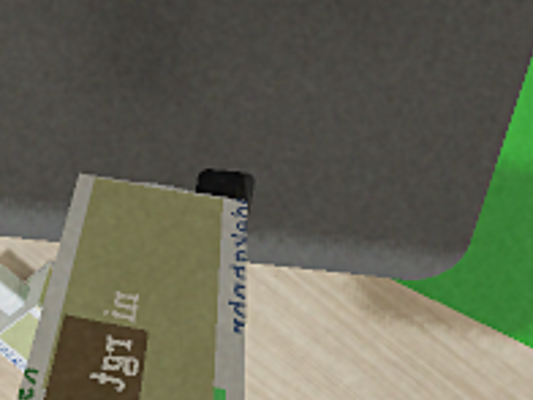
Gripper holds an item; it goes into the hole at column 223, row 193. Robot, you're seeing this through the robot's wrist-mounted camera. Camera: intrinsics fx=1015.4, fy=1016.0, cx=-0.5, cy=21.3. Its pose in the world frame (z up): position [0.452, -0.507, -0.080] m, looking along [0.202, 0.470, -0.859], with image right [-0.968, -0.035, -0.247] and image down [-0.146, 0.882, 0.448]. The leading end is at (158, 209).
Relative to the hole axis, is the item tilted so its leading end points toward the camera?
No
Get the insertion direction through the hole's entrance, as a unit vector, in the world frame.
[0.14, 0.00, -0.99]
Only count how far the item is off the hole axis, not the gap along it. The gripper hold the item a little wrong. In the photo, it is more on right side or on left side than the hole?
Left side
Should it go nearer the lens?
No
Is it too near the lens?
Yes
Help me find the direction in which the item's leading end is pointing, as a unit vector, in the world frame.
[0.02, 0.04, -1.00]
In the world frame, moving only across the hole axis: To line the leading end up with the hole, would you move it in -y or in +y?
+y
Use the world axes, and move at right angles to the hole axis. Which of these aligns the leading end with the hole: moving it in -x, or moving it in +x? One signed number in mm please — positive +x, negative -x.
-9.9
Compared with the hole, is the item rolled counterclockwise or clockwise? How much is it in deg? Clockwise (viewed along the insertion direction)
0 degrees
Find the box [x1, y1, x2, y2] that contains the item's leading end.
[124, 178, 194, 239]
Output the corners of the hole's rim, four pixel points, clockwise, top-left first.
(199, 167), (256, 173), (247, 218), (191, 212)
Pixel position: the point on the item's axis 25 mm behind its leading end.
(136, 362)
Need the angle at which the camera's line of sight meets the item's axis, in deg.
36 degrees
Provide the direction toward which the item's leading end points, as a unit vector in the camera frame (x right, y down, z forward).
[0.22, -0.42, 0.88]
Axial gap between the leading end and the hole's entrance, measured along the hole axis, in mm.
15.9 mm
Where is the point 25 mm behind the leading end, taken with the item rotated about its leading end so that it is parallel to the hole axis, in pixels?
(165, 374)
